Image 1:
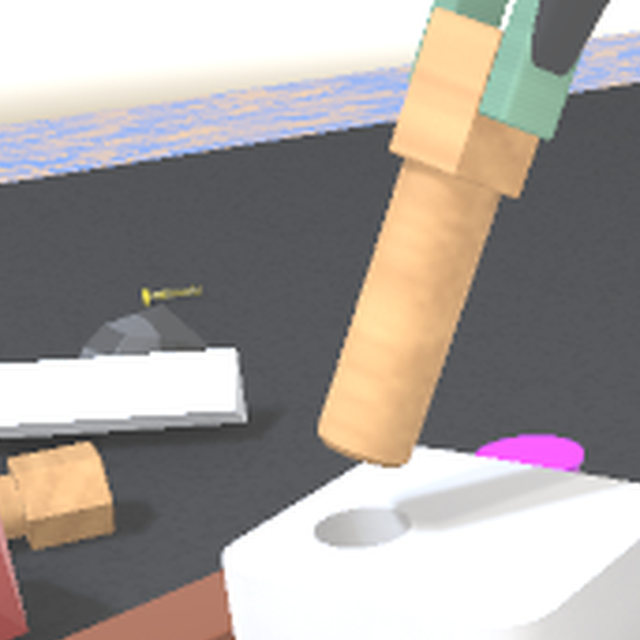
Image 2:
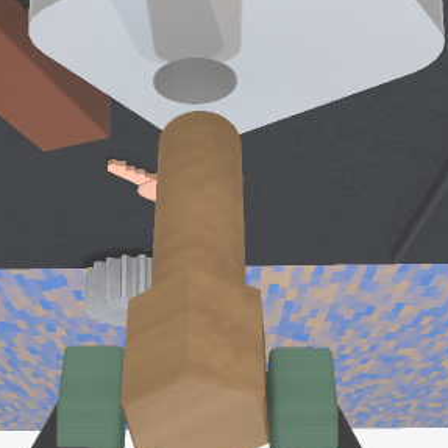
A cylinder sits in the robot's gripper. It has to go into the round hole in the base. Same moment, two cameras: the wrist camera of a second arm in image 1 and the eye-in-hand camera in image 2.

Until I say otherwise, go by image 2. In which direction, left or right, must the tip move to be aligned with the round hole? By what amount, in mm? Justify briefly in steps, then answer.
Tip at (199, 142), round hole at (195, 82)
Gap along the axis ≈ 13.9 mm
Pushed straight in, it lands at (199, 79)
Its miss has a component of 4.6 px right
Scale that way ≈ 4.96 px/mm
Offset = 4.6 / 4.96 = 0.9 mm
=> 0.9 mm left
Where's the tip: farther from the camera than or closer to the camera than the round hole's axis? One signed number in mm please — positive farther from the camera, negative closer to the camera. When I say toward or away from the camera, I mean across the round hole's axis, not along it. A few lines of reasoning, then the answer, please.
Image 2: tip at (199, 142), round hole at (195, 82)
Image 1: tip at (361, 452), round hole at (362, 527)
Let g be the gap along the axis, d the offset away from image 2's camera, and s the offset to the right in image 2
s ≈ 0.9 mm
In image 2 it looks 11.3 mm out along the axis: 0.86 g + 0.52 d = 11.3
In image 1 it looks 1.3 mm across the axis (right is positive): -0.96 d + 0.27 s = 1.3
Solving: g = 13.8 mm, d = -1.1 mm
=> -1.1
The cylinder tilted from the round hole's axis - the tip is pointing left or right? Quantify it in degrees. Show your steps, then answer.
Tip at (199, 142)
50 mm back along its center line: (198, 329)
If it were straight, that would be at (201, 388)
The difference has a component of 3.1 px left
At about 5.67 px/mm, that's 3.1 / 5.67 = 0.5 mm
Its back end leans asin(0.5 / 50) = 1° that way, so its tip points right
=> 1° right
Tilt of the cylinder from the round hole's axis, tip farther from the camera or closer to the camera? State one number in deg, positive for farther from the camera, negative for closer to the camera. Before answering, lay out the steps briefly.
If it were straight, the cylinder would be seen about 62° from end-on
It's seen about 36° from end-on
Its back end leans 62 - 36 = 26° closer to the camera, so its tip points farther from the camera
=> 26
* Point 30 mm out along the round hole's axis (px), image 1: (342, 359)
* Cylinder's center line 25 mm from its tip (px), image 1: (408, 309)
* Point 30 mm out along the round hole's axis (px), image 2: (195, 221)
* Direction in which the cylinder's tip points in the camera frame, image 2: [0.02, -0.80, 0.60]
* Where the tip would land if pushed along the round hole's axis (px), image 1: (370, 527)
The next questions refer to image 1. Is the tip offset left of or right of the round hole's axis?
Right
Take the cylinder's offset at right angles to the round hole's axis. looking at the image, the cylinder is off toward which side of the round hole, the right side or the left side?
the right side
